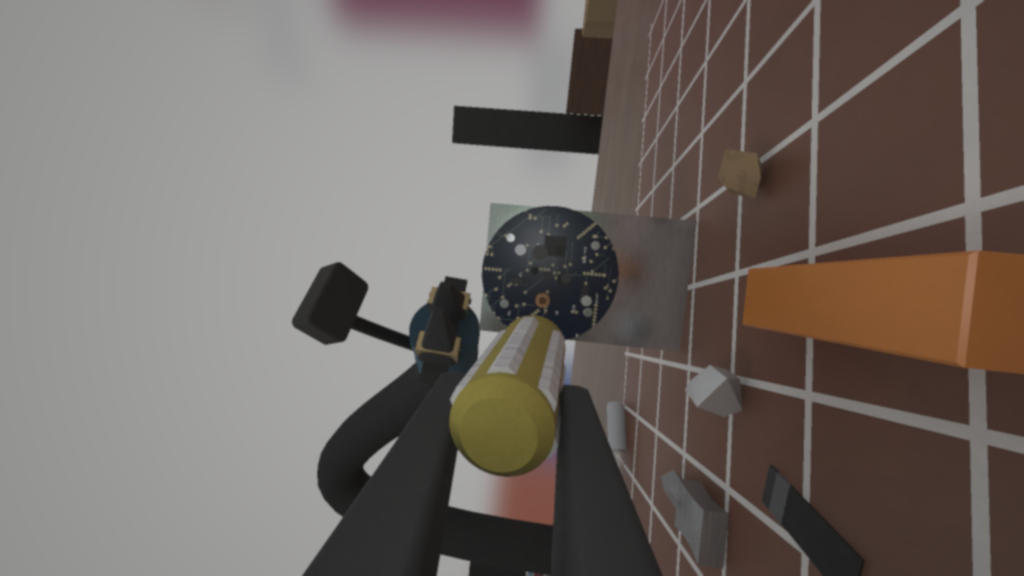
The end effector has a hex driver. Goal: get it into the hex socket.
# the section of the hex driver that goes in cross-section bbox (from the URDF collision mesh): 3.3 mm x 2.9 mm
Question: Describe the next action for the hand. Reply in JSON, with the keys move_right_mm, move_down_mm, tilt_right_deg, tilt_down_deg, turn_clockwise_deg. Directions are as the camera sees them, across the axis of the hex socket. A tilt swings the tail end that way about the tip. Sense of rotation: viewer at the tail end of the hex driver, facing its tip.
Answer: {"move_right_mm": -0.9, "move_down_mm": -3.8, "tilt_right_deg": 6, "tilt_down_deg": -4, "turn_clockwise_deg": 0}
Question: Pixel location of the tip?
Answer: (545,316)
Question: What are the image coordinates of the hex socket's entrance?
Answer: (542,300)
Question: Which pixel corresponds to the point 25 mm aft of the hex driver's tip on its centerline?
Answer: (539,331)
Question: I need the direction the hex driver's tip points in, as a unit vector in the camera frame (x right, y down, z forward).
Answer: [0.17, -0.15, 0.97]
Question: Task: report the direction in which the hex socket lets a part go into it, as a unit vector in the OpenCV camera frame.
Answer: [0.07, -0.09, 0.99]
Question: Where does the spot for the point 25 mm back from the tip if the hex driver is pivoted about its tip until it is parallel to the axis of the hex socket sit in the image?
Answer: (546,327)
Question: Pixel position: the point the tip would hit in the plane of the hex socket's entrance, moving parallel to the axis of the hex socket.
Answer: (544,308)
